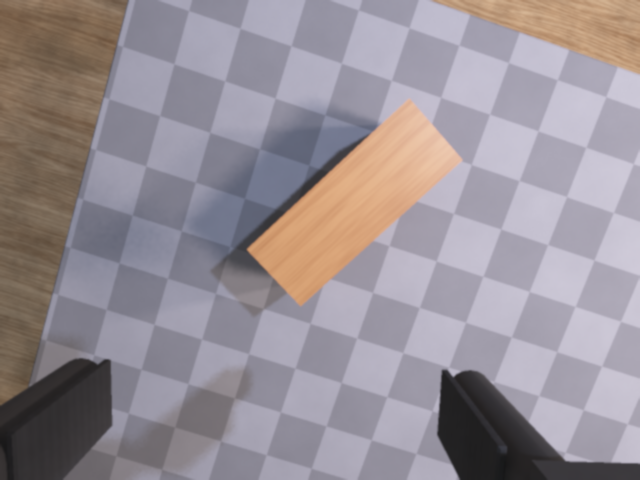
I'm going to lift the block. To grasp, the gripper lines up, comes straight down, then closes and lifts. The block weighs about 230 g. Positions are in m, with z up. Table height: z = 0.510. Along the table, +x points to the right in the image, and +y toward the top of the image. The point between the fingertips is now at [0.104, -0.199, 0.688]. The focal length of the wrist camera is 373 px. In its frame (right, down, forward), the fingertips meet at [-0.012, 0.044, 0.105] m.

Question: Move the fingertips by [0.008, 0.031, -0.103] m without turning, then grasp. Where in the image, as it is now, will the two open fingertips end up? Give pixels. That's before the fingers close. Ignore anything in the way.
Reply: [227, 242] and [395, 247]

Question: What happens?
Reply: The fingers miss it, and close on air.
